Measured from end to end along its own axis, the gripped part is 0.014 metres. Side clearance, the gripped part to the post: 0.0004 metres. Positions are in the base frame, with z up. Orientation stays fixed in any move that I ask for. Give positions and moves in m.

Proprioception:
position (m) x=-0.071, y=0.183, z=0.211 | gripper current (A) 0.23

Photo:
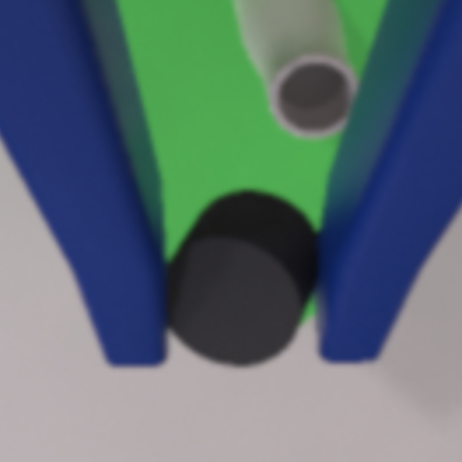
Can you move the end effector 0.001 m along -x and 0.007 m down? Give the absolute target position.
x=-0.072, y=0.183, z=0.204
